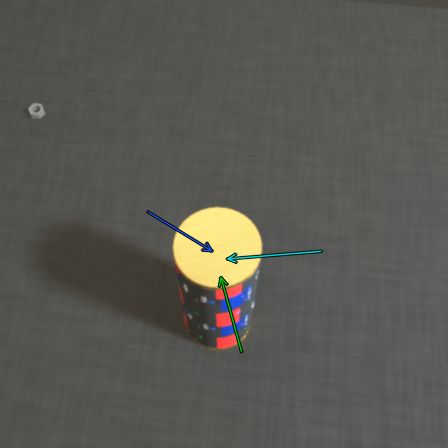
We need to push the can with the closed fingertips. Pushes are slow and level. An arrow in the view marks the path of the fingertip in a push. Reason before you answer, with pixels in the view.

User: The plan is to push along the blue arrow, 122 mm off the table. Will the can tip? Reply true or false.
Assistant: Center of mass: [218, 286]
Path: [148, 211] to [211, 250]
The push is 122 mm up, and the edge of the base is 26 mm past the center of mass.
Tipping takes table friction over about 0.2, and most tables have more.
Answer: true
